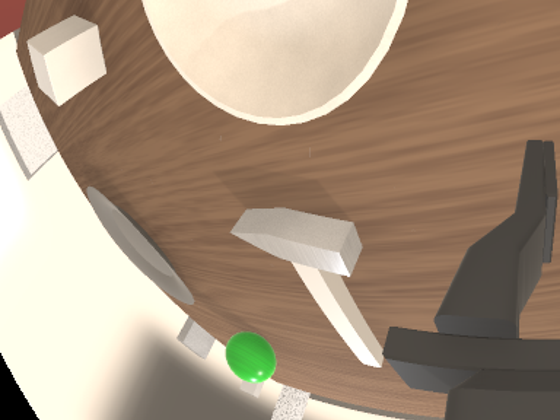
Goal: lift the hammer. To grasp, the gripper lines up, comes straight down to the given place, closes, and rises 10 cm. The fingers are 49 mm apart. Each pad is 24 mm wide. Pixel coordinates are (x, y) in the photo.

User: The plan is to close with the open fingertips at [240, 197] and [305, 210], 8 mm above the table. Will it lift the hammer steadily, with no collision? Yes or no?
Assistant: No
